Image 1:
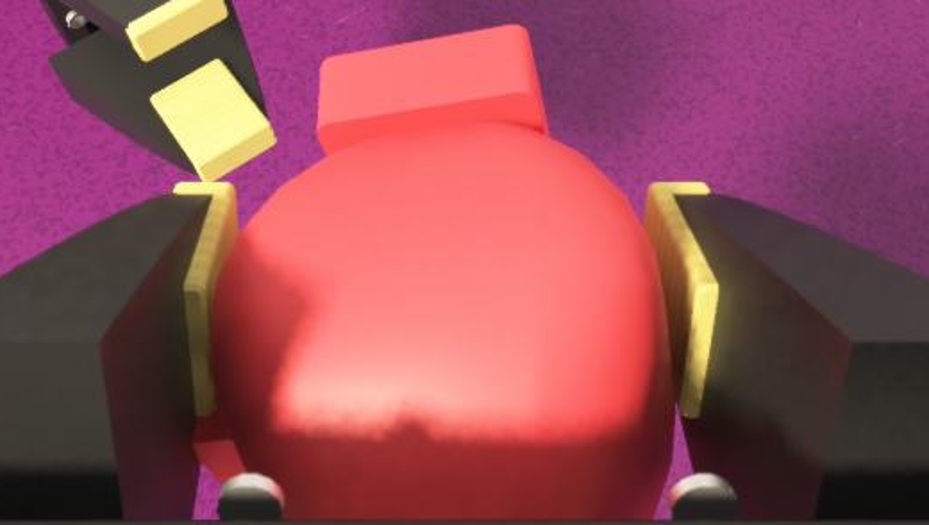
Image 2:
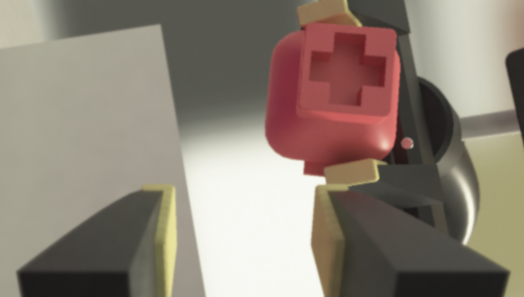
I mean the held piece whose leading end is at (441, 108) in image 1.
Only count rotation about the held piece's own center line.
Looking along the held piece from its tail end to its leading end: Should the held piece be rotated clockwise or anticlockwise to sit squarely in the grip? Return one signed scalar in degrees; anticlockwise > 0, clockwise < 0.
-14
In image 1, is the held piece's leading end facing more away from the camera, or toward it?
away
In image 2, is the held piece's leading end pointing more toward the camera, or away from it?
toward
